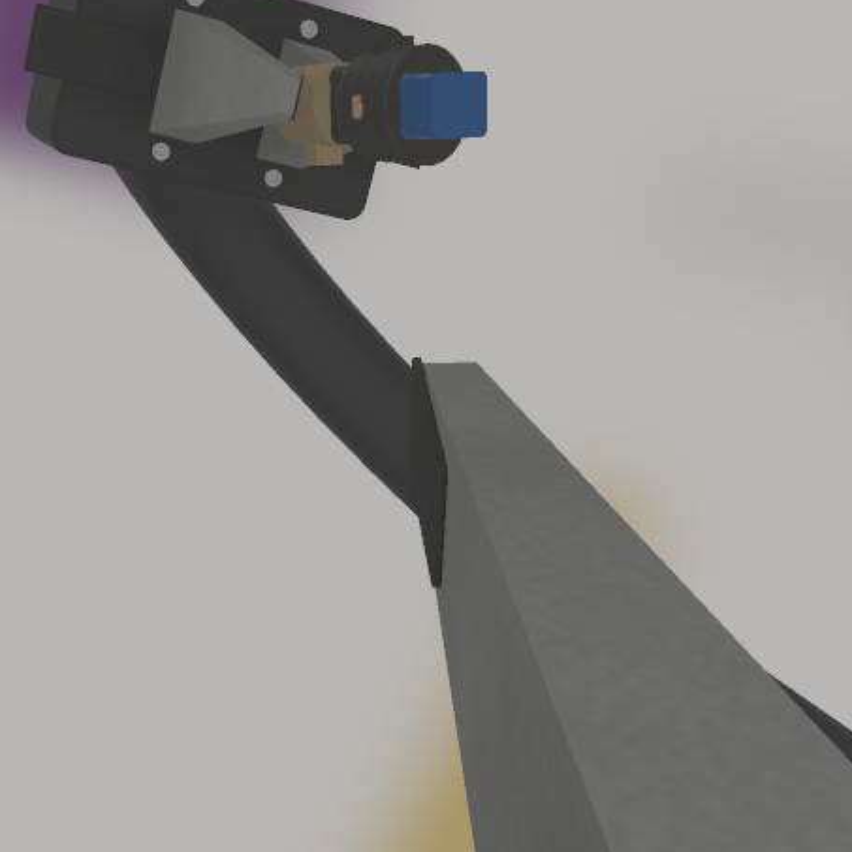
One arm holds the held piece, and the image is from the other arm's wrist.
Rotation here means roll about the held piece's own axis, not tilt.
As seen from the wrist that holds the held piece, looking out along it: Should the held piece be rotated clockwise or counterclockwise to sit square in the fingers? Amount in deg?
16 deg counterclockwise
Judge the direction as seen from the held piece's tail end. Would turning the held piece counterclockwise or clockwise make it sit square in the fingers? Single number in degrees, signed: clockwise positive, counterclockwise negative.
-16
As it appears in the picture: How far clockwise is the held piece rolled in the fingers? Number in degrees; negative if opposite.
-16
